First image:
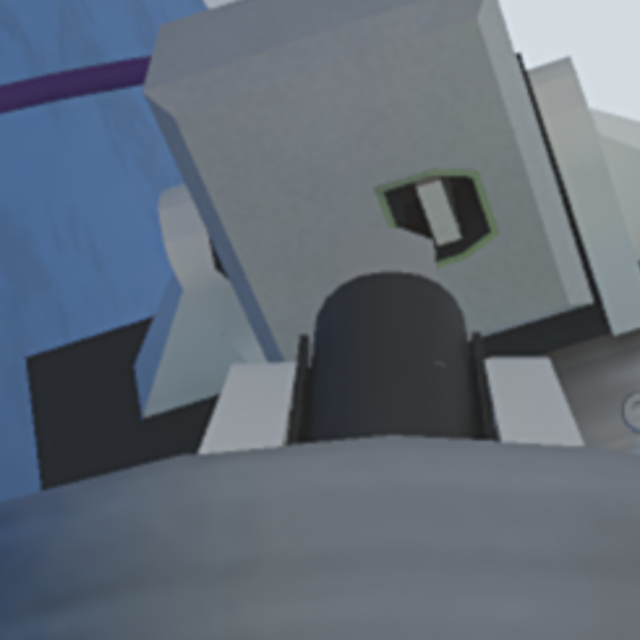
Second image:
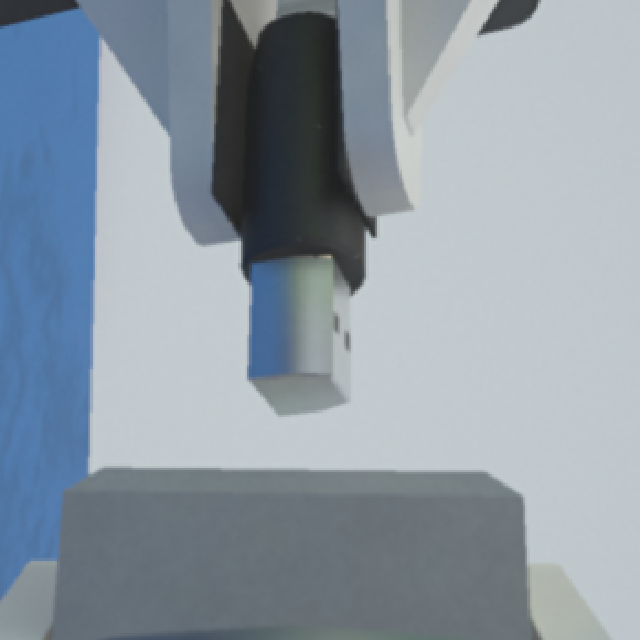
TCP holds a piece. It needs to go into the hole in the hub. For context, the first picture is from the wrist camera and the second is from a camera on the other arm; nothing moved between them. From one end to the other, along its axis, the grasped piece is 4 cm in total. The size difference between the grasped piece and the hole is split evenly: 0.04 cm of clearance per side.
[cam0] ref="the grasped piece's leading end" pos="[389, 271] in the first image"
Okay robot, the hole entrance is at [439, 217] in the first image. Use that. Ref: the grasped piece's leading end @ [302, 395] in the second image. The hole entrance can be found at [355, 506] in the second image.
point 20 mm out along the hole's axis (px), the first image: [463, 350]
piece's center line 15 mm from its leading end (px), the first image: [390, 361]
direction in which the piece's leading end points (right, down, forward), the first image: [-0.02, -0.32, 0.95]
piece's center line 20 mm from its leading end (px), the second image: [304, 205]
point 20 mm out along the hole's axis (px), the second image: [355, 281]
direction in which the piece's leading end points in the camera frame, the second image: [-0.02, 0.89, -0.46]
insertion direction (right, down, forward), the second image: [-0.02, 0.94, -0.33]
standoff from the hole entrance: 1.03 cm
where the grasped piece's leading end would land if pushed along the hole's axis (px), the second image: [300, 512]
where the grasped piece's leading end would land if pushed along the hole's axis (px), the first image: [382, 208]
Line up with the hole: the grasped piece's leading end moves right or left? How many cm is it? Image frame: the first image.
0.50 cm right
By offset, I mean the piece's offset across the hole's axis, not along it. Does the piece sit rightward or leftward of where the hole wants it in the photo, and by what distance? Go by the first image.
Leftward, 5.0 mm
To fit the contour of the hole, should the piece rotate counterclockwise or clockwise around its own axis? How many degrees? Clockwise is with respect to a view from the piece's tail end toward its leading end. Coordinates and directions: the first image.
18° counterclockwise
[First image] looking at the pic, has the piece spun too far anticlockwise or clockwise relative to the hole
clockwise
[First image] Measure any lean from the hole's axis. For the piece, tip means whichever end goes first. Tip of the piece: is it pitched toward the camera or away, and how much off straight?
Away, 8°
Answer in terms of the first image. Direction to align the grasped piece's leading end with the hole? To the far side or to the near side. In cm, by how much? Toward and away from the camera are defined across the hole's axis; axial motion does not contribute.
0.18 cm to the far side
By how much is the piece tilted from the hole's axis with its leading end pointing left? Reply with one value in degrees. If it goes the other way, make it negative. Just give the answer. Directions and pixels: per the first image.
-2
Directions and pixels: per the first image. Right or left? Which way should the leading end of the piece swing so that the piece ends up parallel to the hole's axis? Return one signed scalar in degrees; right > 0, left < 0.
-2
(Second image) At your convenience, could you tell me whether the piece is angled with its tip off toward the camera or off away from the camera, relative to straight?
Toward
